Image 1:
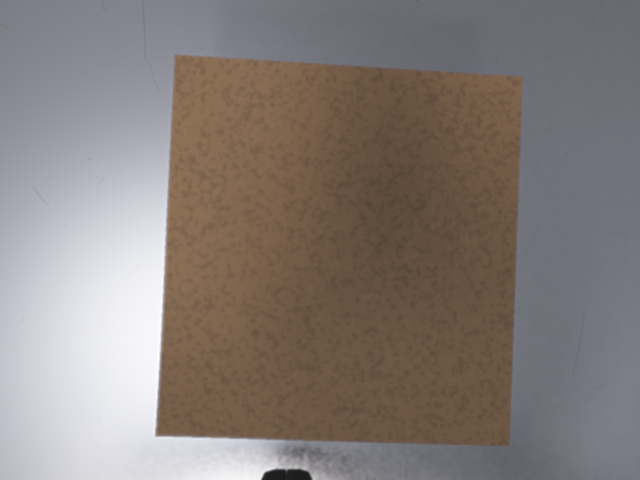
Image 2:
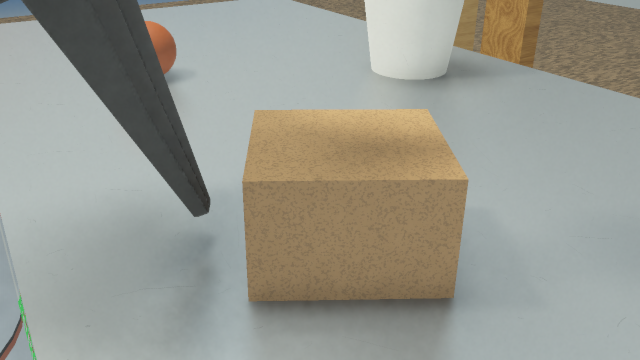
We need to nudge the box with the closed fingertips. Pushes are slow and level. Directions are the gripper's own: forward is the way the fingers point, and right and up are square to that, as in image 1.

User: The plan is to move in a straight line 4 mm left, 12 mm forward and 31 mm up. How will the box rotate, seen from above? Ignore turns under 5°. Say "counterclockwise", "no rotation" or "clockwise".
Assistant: clockwise
